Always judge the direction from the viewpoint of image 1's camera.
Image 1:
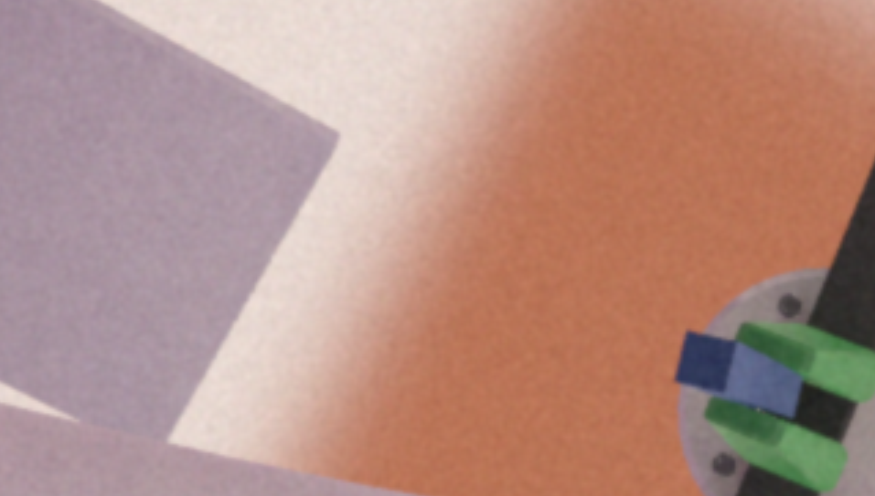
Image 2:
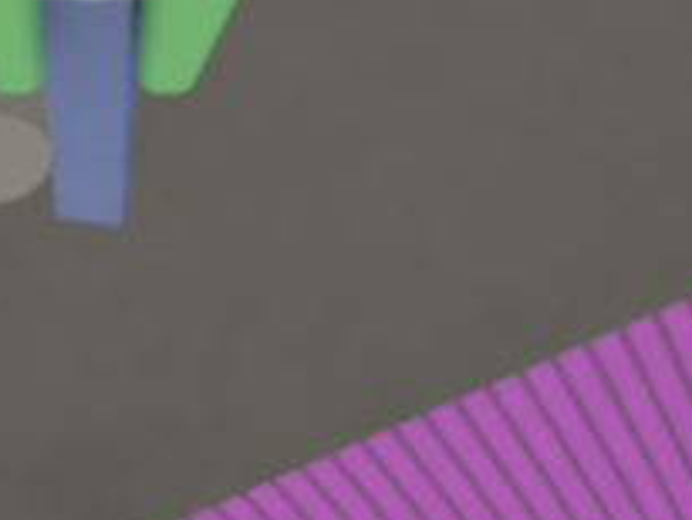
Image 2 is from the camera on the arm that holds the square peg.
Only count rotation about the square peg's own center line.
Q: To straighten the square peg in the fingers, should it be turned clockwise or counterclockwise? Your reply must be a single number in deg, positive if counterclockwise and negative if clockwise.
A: -9
